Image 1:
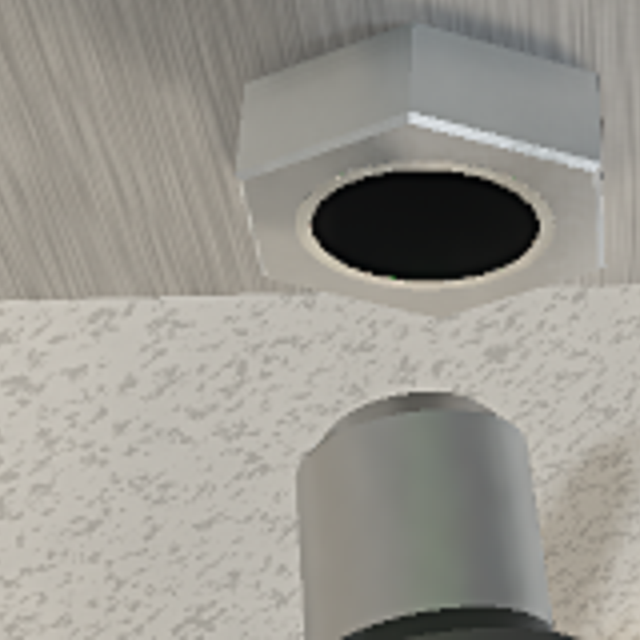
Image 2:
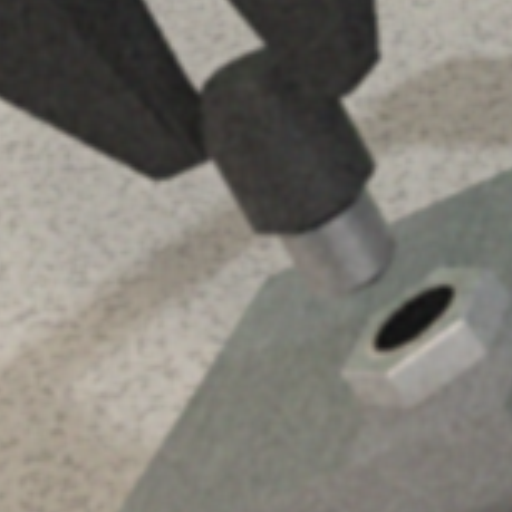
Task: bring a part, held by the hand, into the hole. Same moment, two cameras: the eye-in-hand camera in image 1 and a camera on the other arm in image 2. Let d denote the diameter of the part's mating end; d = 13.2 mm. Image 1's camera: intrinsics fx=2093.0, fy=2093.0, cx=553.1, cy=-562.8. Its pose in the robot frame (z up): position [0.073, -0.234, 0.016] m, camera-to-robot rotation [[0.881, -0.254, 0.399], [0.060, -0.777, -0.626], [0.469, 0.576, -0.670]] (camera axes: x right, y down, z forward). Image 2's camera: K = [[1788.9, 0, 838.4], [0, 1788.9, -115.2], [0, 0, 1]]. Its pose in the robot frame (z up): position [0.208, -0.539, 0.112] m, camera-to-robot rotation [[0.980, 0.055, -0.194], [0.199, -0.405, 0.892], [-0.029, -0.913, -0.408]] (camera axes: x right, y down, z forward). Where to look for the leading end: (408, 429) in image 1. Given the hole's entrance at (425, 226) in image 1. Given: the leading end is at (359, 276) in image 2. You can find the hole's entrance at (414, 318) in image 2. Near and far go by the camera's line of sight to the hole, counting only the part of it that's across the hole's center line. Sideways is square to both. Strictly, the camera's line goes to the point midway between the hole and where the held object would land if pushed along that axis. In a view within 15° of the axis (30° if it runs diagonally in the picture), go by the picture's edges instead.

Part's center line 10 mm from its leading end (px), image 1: (427, 617)
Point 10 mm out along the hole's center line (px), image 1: (419, 395)
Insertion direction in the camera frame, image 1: [-0.01, -0.67, 0.75]
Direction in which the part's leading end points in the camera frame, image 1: [-0.15, -0.65, 0.74]
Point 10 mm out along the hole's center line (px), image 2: (374, 265)
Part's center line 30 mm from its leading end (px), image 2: (258, 96)
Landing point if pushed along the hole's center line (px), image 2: (403, 333)
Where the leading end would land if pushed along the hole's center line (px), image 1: (415, 250)
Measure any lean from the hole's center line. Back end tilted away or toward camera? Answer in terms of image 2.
toward
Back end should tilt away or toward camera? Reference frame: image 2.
away
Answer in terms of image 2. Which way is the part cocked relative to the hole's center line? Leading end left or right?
Left
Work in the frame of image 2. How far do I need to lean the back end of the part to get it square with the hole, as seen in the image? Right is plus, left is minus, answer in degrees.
-7°
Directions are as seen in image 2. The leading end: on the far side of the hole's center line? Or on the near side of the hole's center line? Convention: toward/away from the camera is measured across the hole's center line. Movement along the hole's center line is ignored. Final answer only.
Near side
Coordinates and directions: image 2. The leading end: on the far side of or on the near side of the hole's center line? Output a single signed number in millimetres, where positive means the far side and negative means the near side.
-1.8
